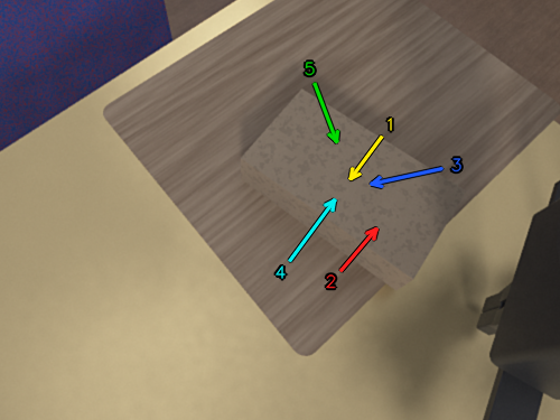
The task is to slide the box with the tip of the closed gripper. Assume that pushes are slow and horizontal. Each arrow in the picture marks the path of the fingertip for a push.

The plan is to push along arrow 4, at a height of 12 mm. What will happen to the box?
It slides along with almost no turn.
